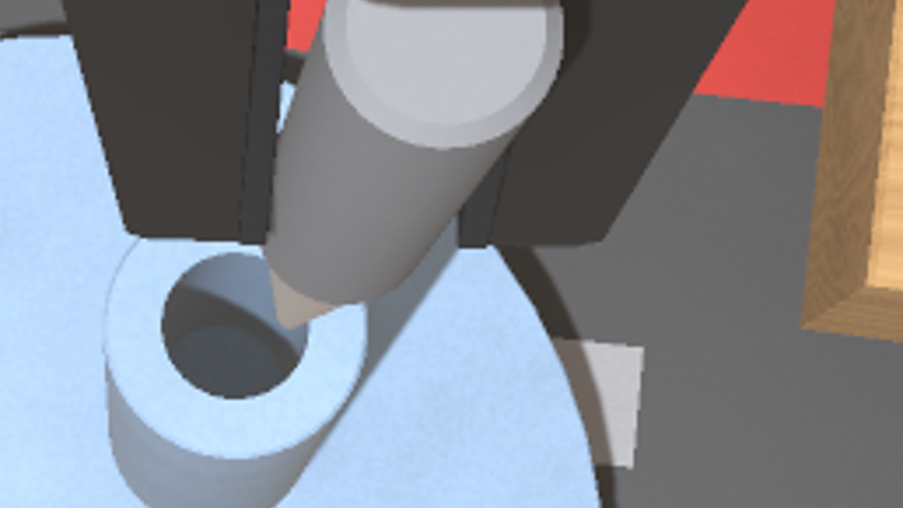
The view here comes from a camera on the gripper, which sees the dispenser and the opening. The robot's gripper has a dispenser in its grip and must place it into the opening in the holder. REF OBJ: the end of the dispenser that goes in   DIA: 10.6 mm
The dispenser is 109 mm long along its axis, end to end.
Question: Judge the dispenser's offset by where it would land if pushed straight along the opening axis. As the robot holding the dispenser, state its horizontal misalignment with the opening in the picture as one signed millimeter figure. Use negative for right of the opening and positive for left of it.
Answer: -3.7 mm
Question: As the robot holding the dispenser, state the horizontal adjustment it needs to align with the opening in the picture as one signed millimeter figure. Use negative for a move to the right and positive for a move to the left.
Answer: +3.7 mm
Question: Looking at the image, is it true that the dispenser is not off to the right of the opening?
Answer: No
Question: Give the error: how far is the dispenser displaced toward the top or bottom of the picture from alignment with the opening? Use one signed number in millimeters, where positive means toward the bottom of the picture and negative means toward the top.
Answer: +2.3 mm
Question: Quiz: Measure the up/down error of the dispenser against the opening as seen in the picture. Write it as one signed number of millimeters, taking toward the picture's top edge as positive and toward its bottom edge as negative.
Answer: -2.3 mm
